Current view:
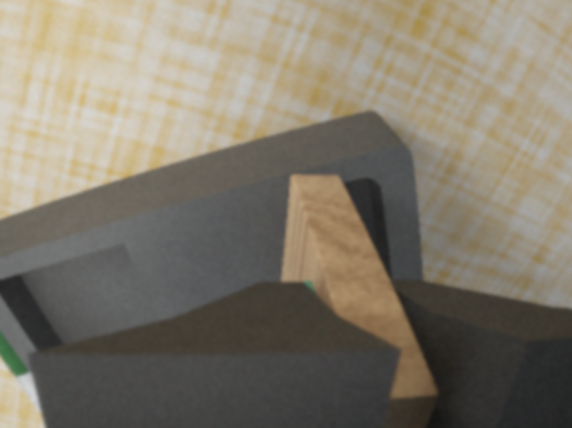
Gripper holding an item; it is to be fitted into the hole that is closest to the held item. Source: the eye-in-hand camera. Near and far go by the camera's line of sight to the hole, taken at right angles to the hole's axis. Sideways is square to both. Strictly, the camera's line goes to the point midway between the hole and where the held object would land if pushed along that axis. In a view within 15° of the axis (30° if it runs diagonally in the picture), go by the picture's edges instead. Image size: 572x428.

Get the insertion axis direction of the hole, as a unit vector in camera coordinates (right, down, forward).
[0.00, -0.59, 0.81]
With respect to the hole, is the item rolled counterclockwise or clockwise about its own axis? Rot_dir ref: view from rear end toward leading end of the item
clockwise
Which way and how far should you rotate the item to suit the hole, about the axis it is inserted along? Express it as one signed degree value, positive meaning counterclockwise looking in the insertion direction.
+17°
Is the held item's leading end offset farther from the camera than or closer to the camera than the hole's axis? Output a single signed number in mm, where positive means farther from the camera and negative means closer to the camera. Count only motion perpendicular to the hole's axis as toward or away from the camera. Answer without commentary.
-9
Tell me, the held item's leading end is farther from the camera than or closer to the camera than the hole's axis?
closer
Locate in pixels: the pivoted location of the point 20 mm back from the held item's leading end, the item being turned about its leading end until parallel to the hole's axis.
[326, 292]
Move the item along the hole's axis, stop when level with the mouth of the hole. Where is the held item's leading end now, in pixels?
[308, 234]
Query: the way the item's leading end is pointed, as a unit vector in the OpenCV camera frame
[0.00, -0.59, 0.81]
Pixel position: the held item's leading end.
[308, 235]
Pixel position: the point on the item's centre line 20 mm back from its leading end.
[326, 292]
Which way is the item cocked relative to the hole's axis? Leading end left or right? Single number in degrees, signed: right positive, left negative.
0
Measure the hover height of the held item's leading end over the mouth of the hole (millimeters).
0 mm
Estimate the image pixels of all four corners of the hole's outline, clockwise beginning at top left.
[298, 194], [379, 173], [394, 301], [327, 319]
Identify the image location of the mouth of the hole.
[352, 252]
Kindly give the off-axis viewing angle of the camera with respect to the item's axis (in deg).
34 degrees
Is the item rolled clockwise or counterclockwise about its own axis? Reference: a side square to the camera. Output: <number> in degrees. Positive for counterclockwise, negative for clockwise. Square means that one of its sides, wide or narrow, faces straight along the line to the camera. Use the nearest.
-21
